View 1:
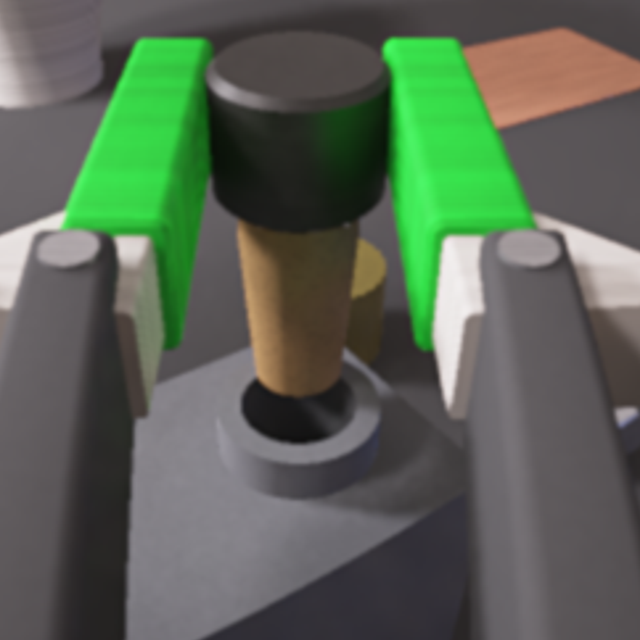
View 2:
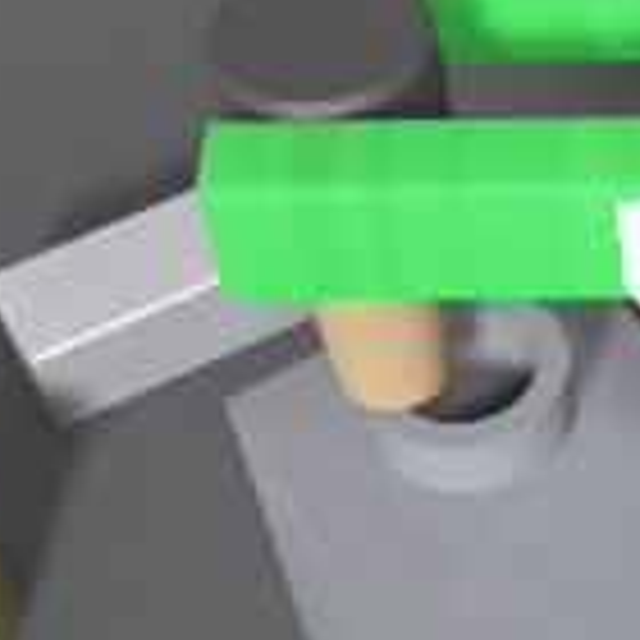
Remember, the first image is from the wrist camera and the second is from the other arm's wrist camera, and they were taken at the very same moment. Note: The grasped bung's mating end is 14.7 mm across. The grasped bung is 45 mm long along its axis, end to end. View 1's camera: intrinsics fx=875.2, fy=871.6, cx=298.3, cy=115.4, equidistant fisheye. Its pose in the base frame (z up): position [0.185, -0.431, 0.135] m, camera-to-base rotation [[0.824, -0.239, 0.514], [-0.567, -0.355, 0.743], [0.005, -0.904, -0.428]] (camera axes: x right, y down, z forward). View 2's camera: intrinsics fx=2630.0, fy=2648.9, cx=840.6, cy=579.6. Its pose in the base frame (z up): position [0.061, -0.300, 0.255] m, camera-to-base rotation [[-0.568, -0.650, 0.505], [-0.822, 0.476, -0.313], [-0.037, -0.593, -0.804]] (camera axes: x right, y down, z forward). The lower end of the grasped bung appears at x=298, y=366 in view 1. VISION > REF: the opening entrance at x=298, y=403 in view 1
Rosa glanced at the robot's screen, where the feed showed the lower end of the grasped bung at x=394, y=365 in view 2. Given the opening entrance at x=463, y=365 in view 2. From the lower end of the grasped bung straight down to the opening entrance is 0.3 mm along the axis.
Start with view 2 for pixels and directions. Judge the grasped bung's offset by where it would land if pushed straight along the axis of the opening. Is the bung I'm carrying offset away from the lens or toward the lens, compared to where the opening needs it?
It's offset away from the lens.
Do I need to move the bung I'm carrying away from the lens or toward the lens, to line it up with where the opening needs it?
I need to move it toward the lens.
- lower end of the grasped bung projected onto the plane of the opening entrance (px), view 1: x=298, y=367
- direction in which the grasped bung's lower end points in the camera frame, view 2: [0.01, 0.59, 0.81]
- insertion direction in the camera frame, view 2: [0.04, 0.59, 0.80]
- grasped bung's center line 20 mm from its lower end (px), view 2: x=363, y=227
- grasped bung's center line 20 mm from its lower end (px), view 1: x=298, y=248
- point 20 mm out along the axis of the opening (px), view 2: x=432, y=227
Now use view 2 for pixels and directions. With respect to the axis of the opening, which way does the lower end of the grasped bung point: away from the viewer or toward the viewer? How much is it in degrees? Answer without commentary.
1° away
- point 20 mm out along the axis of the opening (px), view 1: x=299, y=281
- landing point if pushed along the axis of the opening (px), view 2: x=395, y=367
